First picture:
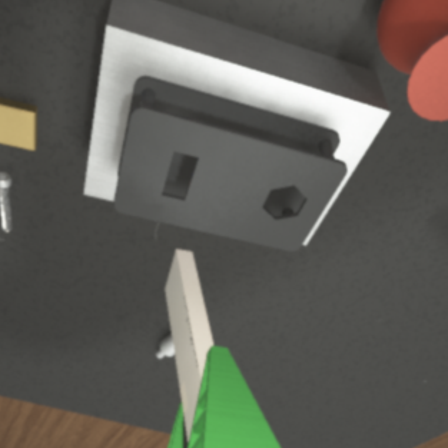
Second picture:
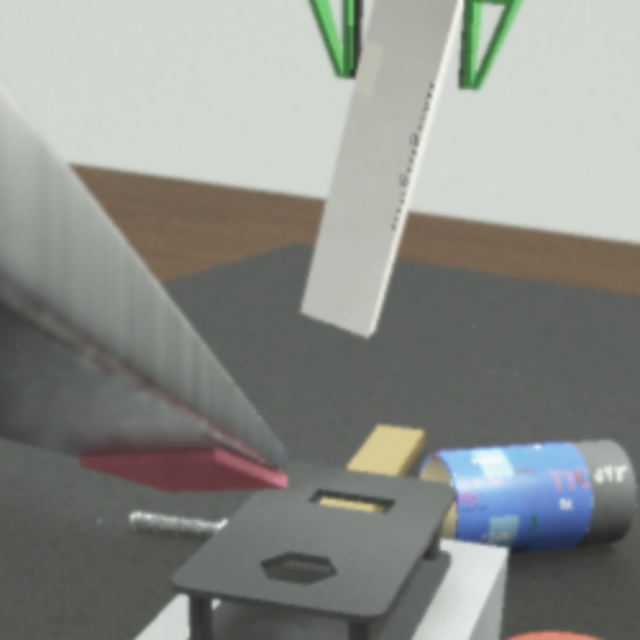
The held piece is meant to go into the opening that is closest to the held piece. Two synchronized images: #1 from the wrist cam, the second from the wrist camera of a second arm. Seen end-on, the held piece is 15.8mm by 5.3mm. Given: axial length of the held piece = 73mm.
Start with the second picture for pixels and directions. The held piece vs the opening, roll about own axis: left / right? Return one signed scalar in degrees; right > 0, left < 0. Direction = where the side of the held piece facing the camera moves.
0
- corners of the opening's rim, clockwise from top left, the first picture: (173, 151), (199, 157), (184, 200), (161, 195)
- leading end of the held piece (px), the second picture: (337, 324)
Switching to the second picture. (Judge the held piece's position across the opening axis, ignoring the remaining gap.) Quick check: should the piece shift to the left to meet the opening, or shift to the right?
It should shift to the right.
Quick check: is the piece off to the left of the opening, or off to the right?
It's off to the left.
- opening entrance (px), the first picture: (179, 177)
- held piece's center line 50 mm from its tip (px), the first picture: (198, 377)
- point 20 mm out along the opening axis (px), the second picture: (355, 419)
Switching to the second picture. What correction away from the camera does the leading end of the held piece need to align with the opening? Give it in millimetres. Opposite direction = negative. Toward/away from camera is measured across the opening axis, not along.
0.5
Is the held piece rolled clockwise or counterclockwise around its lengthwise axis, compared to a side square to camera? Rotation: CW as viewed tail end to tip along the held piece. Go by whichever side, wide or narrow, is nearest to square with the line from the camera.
clockwise
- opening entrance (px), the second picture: (352, 501)
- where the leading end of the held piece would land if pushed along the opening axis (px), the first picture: (181, 188)
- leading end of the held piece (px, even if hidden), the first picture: (178, 269)
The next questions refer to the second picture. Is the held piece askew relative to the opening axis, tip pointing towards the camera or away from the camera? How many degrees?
away, 8°
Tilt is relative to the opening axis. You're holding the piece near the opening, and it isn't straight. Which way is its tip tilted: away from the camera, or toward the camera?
away
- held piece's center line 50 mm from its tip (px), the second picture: (396, 88)
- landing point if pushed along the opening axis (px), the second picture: (331, 500)
